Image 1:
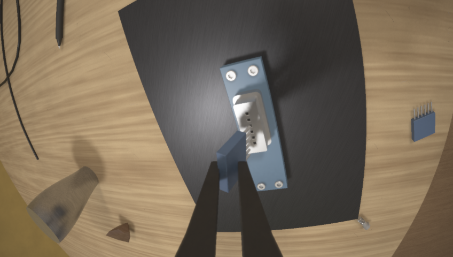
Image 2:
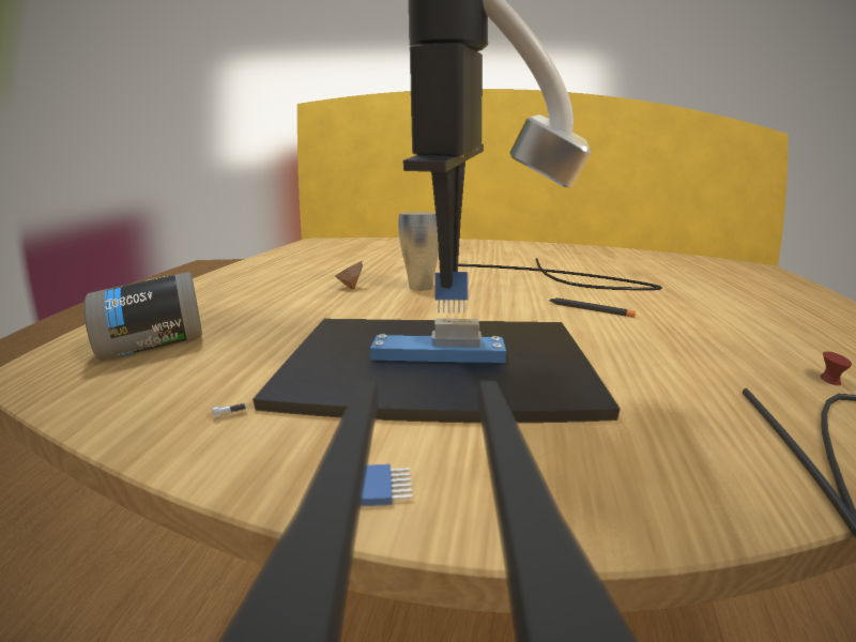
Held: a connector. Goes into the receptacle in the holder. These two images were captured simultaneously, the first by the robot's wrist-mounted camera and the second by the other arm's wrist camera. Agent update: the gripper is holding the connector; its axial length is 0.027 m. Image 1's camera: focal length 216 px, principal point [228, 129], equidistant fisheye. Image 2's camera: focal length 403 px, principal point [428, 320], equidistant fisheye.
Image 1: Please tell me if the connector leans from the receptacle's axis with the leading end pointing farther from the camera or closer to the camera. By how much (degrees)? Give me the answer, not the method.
Closer, 8.8°

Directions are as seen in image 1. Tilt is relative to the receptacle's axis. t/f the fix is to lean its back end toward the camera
true

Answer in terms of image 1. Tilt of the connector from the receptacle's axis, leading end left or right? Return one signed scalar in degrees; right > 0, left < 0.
+17.3

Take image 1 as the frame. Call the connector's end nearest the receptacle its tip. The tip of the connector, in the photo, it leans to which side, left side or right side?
right

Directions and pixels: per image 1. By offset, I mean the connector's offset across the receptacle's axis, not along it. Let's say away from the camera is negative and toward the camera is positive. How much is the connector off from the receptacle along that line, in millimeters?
-3.9 mm

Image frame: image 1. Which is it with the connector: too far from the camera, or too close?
Too far from the camera, 3.9 mm.

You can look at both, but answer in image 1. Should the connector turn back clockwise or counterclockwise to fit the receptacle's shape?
counterclockwise

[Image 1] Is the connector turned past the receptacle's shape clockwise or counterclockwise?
clockwise
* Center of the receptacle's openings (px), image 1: [251, 129]
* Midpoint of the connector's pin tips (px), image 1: [249, 141]
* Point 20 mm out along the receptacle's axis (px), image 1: [246, 149]
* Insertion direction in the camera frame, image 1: [0.20, -0.45, 0.87]
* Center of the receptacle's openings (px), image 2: [456, 321]
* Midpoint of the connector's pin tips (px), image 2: [451, 312]
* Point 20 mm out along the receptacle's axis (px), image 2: [457, 292]
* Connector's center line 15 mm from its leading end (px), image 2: [451, 290]
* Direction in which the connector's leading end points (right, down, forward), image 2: [-0.01, 1.00, 0.00]
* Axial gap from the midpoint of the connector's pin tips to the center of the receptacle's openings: 5.8 mm
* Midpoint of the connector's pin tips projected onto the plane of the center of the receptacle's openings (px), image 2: [451, 320]
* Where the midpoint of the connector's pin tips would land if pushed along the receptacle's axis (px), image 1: [251, 135]
